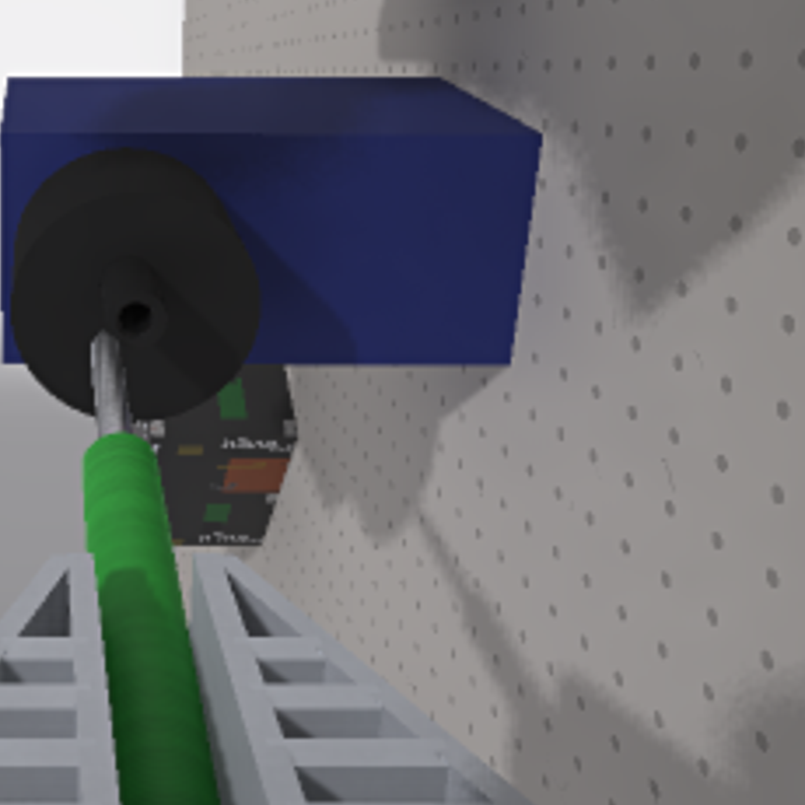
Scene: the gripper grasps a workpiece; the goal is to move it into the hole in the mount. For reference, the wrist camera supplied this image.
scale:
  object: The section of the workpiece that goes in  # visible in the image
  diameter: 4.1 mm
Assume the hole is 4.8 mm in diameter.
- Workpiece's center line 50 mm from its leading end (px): (130, 556)
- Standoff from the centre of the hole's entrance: 3 mm

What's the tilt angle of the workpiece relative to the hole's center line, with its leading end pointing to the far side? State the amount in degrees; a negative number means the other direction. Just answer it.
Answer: 0

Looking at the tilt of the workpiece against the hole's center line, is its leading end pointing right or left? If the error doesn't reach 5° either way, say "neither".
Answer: neither

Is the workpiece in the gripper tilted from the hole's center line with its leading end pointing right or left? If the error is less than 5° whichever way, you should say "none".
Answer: none
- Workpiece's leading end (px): (102, 330)
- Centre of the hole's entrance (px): (136, 320)

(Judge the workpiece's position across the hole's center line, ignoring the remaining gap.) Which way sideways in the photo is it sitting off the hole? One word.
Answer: left

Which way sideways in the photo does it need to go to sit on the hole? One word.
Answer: right
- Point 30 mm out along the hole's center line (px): (159, 429)
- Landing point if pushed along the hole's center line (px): (101, 321)
